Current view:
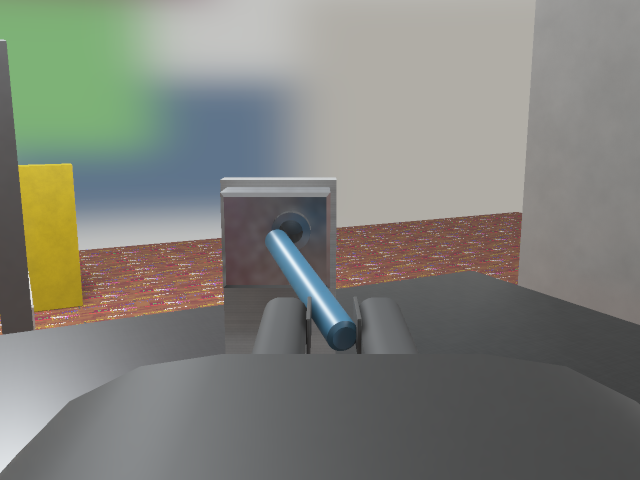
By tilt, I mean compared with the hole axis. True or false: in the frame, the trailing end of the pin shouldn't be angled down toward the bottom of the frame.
True

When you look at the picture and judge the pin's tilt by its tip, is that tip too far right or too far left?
The tip is too far left.

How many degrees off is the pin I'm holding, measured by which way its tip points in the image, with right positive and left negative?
-17°

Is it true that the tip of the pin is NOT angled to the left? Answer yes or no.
no

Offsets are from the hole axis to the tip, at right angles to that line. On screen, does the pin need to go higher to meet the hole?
Yes

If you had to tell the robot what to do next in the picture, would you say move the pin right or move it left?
I'd say move it right.
